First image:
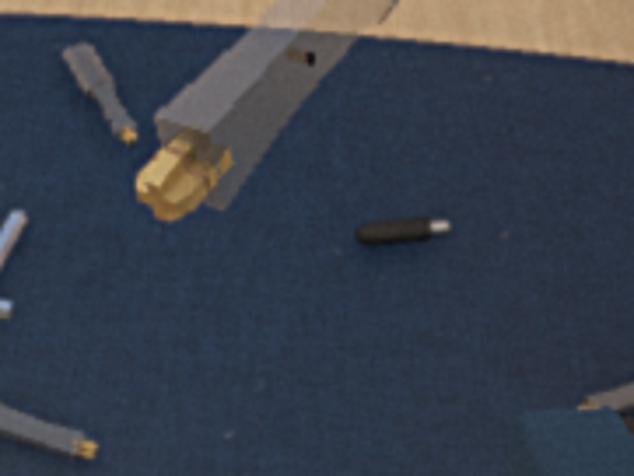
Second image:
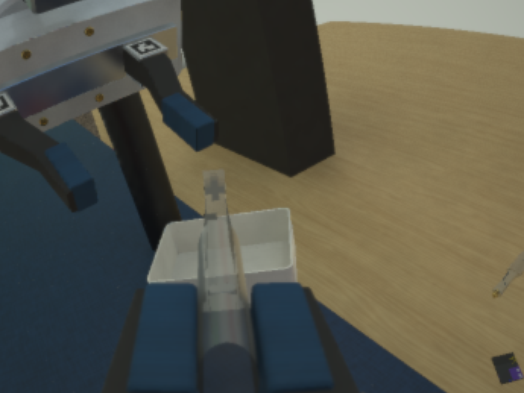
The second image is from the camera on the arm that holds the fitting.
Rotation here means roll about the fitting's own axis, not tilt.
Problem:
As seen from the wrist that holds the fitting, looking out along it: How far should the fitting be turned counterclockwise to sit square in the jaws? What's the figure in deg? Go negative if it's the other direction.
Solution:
-5
